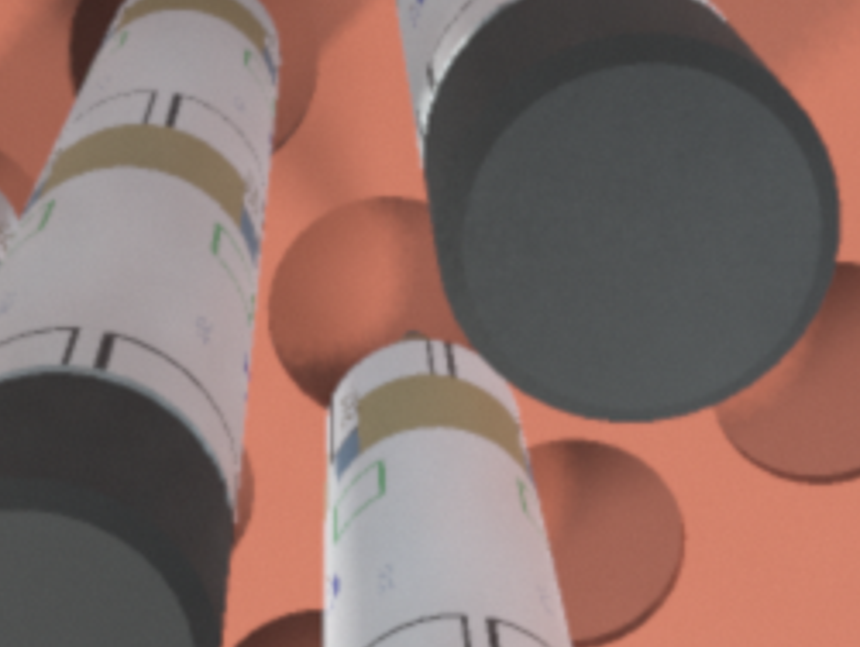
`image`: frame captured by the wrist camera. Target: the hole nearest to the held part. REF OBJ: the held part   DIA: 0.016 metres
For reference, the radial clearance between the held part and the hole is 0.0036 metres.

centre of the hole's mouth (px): (388, 312)
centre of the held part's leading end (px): (412, 337)
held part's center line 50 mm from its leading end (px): (438, 569)
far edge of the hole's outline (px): (399, 424)
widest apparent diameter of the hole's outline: 241 px
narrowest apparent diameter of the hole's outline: 228 px
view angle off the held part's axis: 19 degrees
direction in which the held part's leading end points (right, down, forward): [-0.02, -0.32, 0.95]
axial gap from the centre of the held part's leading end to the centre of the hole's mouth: 8 mm
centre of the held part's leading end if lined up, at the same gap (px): (390, 341)

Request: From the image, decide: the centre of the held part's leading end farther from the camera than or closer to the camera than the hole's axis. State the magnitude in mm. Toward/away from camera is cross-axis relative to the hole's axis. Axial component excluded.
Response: 0 mm

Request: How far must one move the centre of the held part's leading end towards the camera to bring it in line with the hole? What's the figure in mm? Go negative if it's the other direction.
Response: 0

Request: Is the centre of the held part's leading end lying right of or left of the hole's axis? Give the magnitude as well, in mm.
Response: right, 2 mm

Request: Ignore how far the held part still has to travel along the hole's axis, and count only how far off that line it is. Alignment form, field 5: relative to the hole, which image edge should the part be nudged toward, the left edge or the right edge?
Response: Left edge
